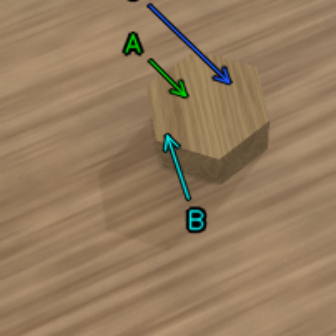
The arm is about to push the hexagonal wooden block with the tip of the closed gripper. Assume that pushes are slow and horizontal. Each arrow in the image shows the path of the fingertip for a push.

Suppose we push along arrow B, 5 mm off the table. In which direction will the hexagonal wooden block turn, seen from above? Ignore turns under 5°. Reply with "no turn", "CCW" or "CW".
CW
